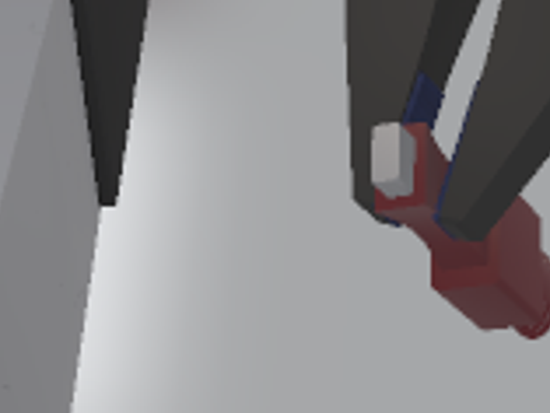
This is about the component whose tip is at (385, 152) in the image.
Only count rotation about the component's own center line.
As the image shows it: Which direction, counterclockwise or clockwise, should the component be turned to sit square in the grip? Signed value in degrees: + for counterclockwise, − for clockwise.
-18.8

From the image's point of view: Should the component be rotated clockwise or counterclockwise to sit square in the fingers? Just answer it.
clockwise

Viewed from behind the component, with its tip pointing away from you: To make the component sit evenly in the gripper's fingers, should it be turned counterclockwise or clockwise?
counterclockwise
